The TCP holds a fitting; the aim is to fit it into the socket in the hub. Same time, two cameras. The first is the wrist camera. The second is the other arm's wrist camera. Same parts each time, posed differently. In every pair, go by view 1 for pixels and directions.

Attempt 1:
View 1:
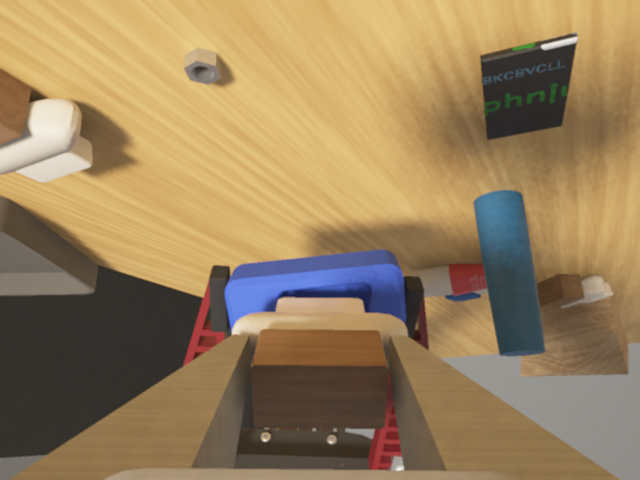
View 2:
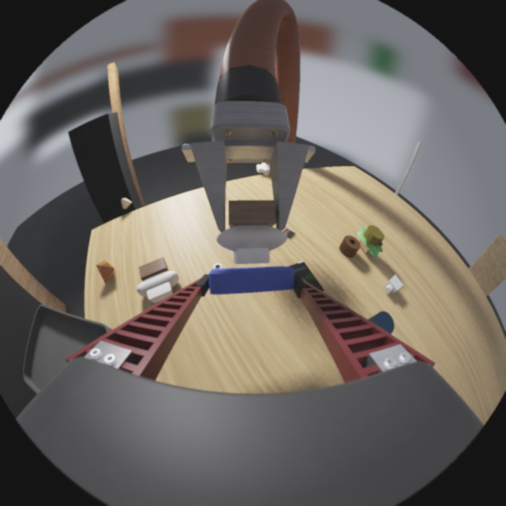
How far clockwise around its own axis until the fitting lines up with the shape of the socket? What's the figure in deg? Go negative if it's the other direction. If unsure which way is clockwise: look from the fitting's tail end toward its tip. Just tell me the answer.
-7
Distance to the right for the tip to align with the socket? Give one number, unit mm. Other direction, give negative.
+2
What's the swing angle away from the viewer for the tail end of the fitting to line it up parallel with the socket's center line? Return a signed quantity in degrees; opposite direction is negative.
0

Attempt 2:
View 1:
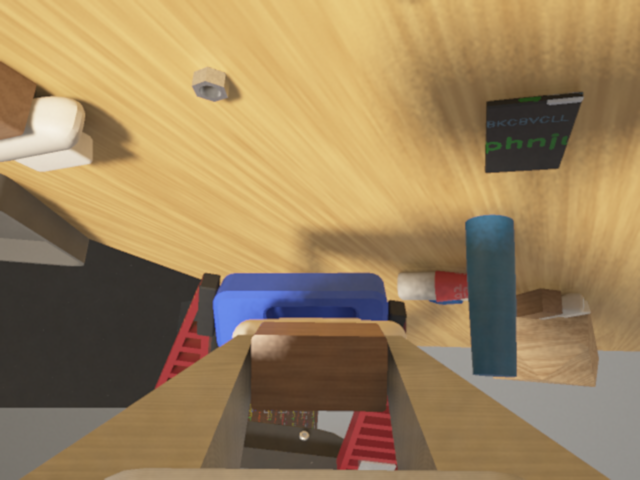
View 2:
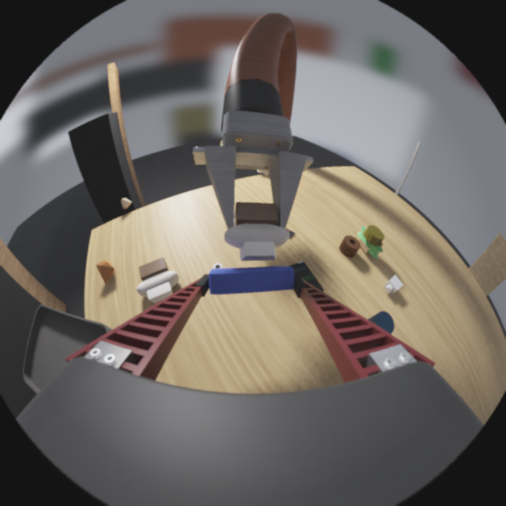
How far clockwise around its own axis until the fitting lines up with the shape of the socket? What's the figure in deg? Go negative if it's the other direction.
-1
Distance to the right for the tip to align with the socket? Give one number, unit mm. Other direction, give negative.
-3
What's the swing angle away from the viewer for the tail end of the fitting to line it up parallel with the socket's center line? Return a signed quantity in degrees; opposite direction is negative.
+21

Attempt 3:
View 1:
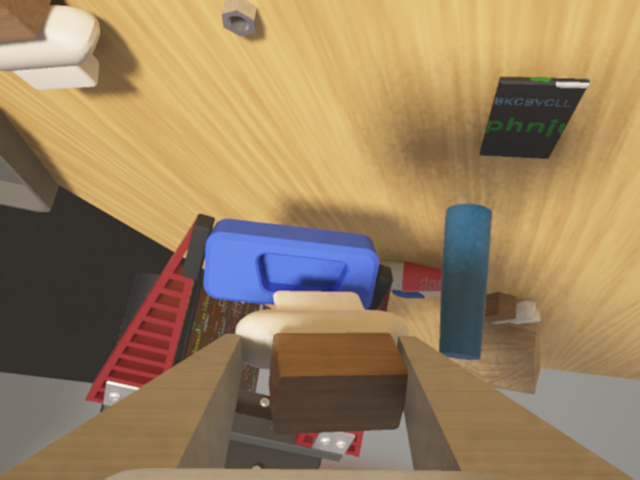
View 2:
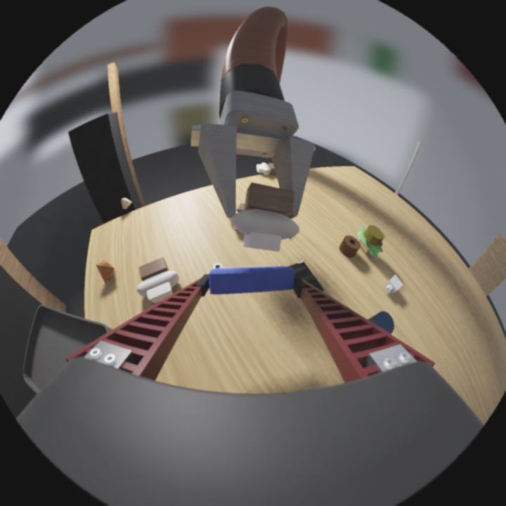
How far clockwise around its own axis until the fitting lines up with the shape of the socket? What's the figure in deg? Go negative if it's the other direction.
+1
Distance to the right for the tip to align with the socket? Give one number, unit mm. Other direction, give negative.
-5
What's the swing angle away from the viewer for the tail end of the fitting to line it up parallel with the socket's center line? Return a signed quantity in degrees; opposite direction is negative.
-4

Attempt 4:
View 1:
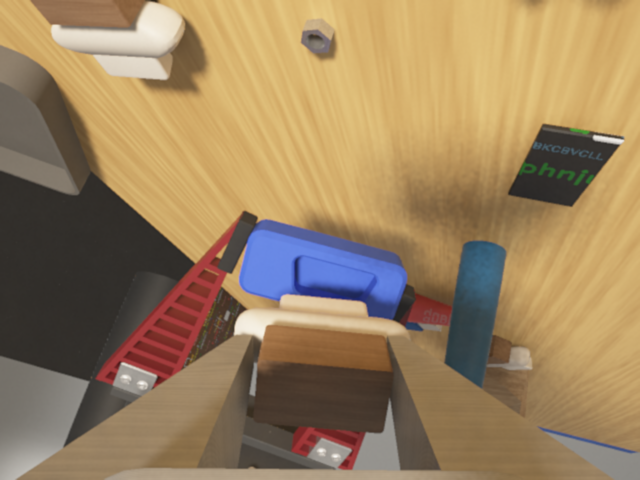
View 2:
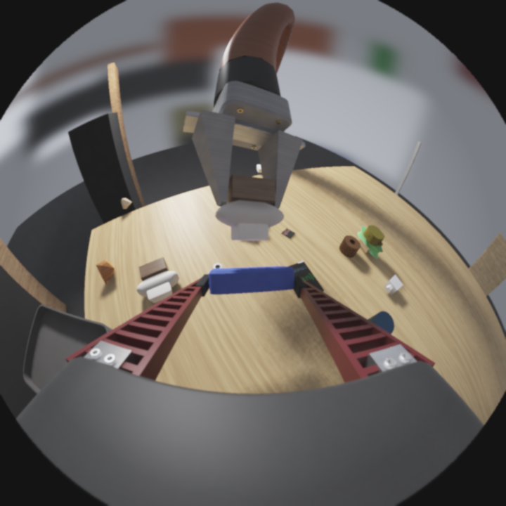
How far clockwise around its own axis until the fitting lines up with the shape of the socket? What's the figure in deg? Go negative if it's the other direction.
+9
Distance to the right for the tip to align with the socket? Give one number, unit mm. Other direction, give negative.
+4
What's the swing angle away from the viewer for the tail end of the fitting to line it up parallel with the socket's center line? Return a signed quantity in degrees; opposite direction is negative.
0
